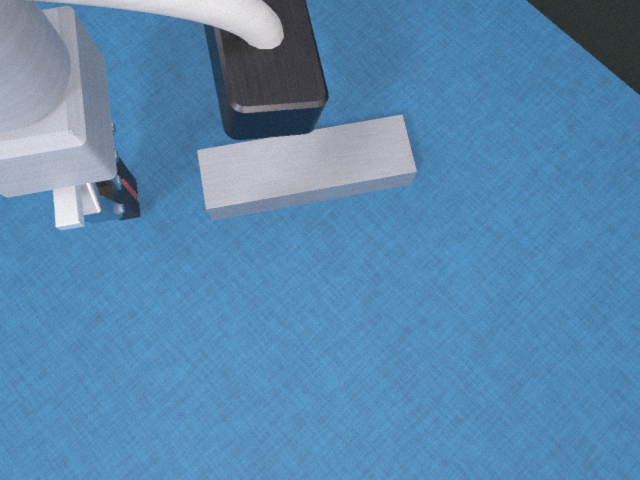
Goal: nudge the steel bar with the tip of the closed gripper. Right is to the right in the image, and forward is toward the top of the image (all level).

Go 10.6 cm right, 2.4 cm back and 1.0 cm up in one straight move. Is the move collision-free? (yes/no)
no
